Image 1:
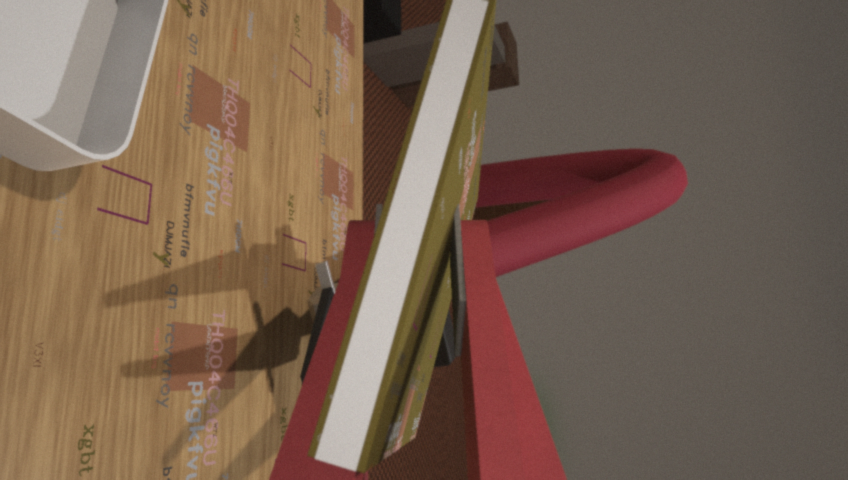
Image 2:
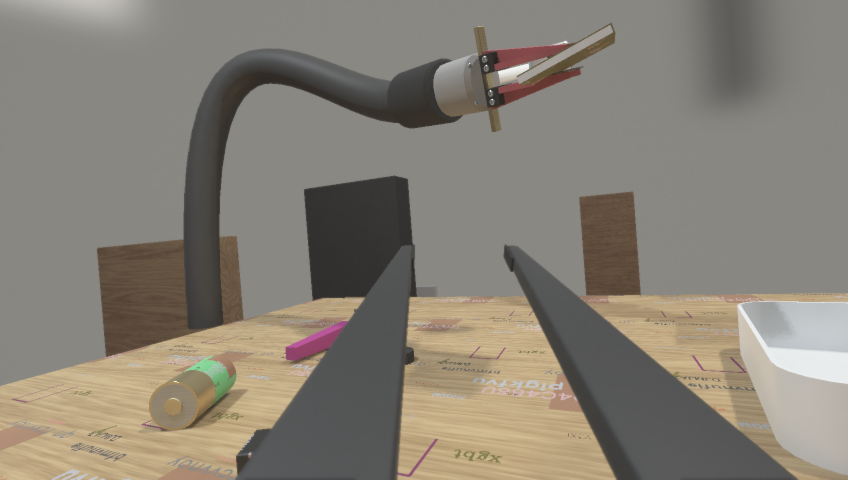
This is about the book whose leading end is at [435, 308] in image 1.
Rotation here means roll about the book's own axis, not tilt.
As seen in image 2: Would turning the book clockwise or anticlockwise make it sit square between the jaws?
clockwise
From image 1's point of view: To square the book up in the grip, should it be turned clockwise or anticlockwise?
anticlockwise
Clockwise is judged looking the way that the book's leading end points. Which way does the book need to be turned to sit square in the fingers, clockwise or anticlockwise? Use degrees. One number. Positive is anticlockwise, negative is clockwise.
15
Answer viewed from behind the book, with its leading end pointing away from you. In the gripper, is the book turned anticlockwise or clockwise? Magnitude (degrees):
clockwise, 15°
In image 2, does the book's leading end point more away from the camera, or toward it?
toward
